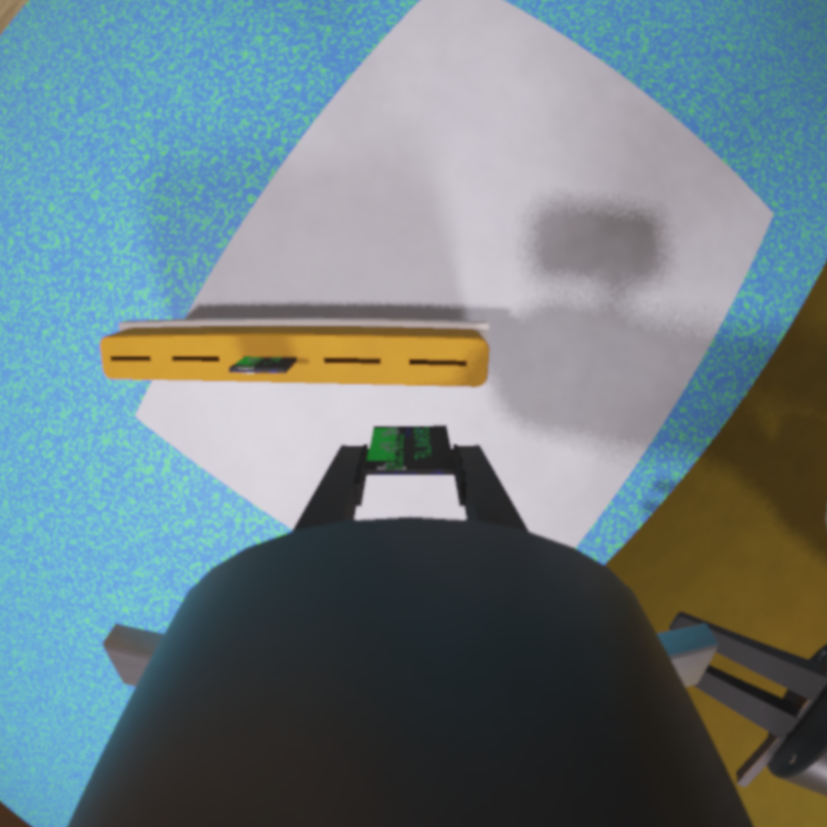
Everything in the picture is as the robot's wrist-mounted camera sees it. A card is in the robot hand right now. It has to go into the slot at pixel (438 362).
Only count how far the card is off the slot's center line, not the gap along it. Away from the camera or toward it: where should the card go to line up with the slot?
Toward it
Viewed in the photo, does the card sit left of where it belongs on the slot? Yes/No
Yes
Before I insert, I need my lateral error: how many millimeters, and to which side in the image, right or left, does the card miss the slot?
13 mm, left
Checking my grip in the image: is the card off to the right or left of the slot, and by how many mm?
Left, 13 mm
